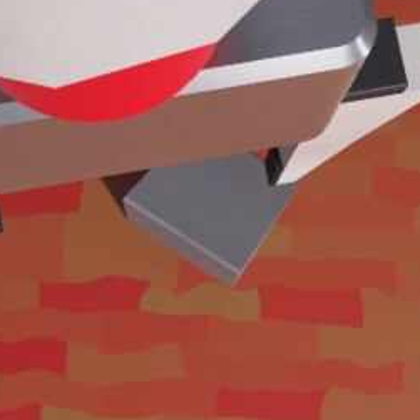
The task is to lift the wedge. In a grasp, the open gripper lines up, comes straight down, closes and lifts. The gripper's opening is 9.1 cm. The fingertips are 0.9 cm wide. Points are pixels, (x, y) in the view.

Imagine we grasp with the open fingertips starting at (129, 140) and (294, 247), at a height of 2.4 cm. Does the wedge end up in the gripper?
Yes
